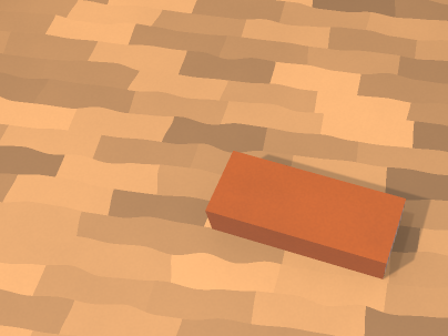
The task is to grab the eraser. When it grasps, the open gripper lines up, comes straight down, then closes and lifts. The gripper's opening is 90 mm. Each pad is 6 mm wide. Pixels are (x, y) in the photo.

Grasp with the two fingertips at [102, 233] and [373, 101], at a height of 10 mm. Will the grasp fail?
Yes.
